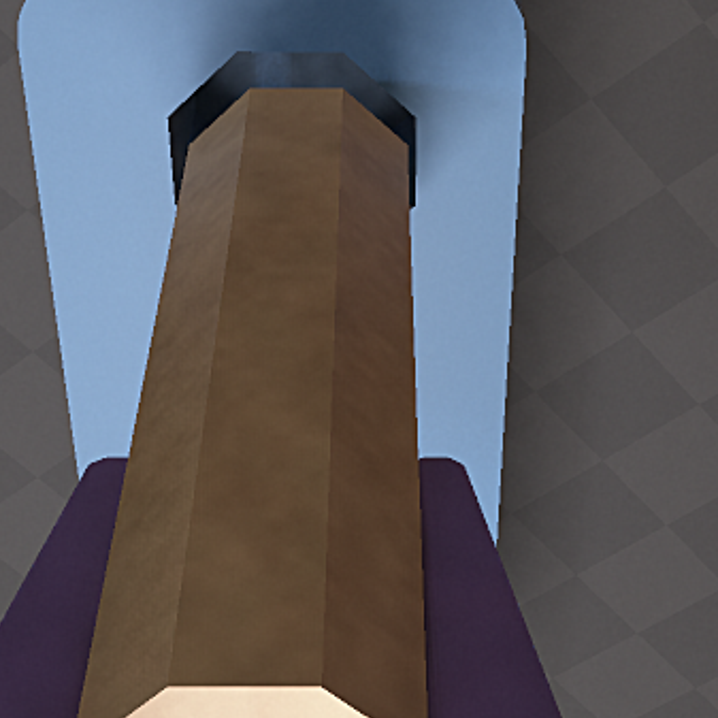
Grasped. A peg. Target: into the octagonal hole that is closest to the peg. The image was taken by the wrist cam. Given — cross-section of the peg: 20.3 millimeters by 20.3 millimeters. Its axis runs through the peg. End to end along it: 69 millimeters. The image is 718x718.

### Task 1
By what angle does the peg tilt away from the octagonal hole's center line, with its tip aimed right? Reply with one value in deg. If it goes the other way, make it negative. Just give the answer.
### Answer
-0.6

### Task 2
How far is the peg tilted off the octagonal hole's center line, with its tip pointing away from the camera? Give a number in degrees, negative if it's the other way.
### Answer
+0.2

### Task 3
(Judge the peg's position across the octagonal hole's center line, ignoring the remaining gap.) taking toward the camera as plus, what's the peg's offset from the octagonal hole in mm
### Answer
-0.9 mm

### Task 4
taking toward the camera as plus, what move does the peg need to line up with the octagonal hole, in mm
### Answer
+0.9 mm
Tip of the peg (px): (299, 183)
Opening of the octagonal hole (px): (293, 162)
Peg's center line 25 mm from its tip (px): (287, 344)
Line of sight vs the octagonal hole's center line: 30.9°
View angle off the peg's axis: 31.5°
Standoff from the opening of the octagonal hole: 2.4 mm
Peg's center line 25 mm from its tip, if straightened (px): (284, 344)
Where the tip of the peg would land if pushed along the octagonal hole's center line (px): (300, 170)
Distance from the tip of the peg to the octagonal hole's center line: 1.2 mm
